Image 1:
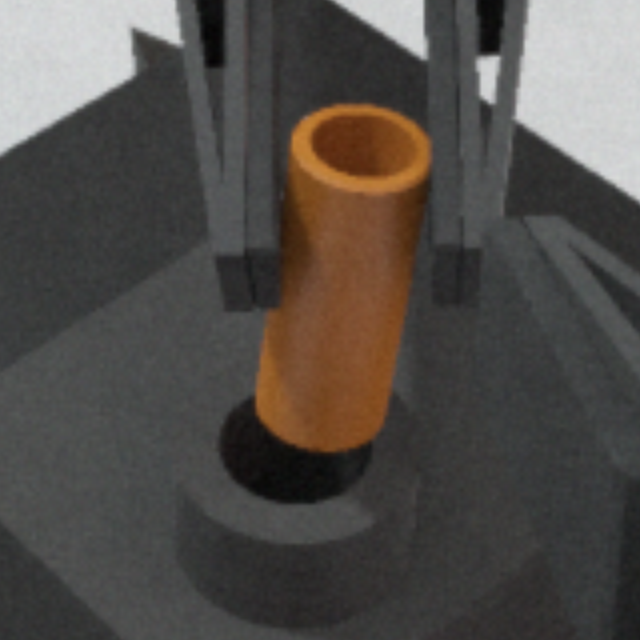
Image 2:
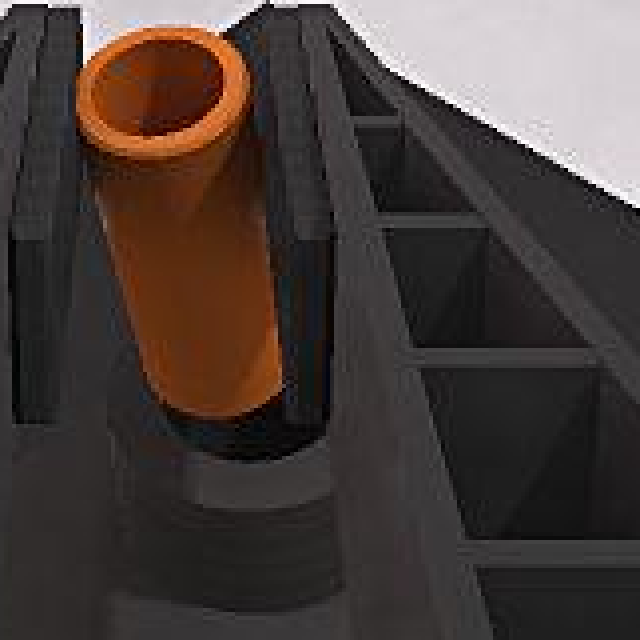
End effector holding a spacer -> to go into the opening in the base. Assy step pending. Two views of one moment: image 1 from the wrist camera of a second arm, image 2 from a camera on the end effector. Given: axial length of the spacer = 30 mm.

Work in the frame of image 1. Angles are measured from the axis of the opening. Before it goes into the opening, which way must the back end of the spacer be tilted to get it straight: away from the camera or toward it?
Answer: The back end must be tilted 5.6° toward the camera.

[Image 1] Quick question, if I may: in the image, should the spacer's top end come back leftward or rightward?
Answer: It should come back 4.8° leftward.

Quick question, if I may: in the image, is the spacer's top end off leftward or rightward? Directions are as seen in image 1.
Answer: It is off 4.8° rightward.

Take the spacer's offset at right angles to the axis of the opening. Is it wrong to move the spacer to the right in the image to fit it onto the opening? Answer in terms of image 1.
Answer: Yes
